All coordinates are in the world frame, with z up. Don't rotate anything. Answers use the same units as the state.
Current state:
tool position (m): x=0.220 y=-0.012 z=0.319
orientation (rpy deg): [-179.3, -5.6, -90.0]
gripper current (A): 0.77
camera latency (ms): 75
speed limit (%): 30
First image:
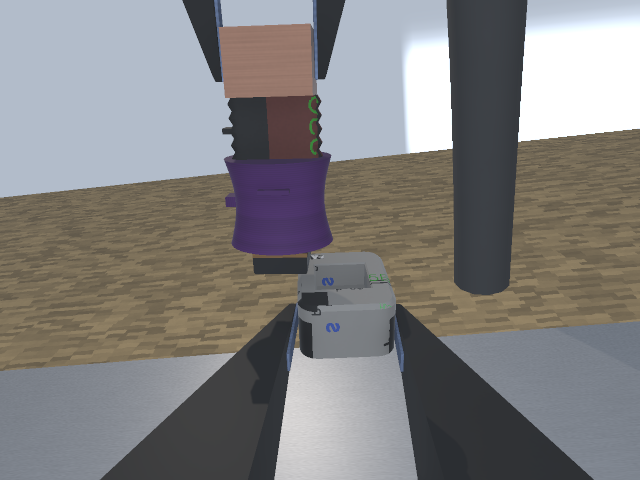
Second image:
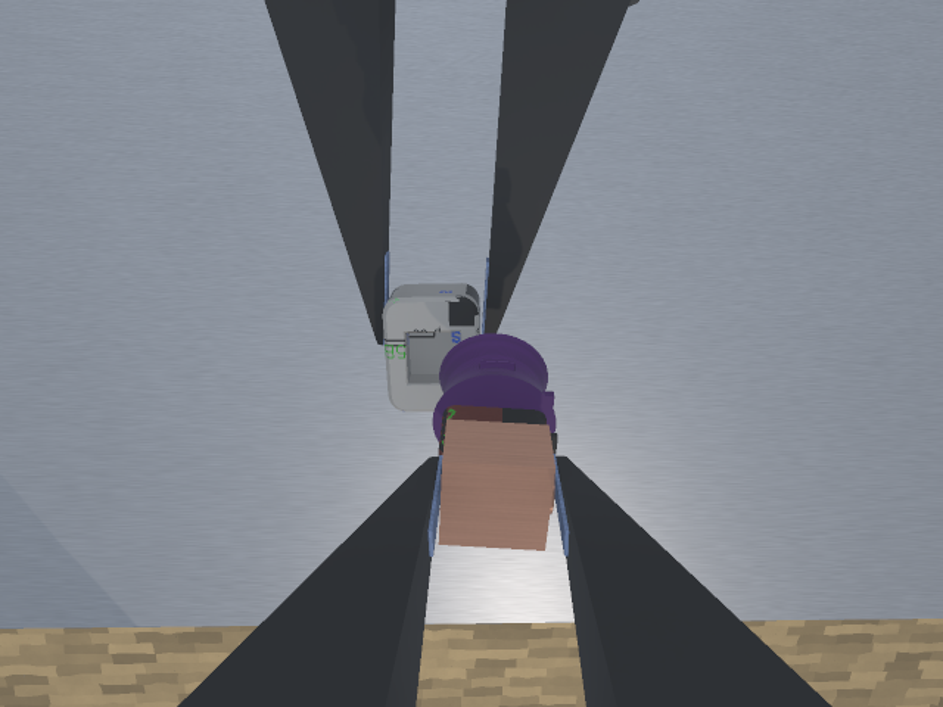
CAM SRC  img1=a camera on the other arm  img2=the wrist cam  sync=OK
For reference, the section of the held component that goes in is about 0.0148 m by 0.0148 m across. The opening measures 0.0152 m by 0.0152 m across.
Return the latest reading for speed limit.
30%
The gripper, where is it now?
x=0.220 y=-0.012 z=0.319
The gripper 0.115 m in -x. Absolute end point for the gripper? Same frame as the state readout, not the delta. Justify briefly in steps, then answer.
Now at x=0.220 y=-0.012 z=0.319
Move by x=-0.115 y=0.000 z=0.000
x: 0.220 - 0.115 = 0.105
y: -0.012 + 0.000 = -0.012
z: 0.319 + 0.000 = 0.319
So: x=0.105 y=-0.012 z=0.319
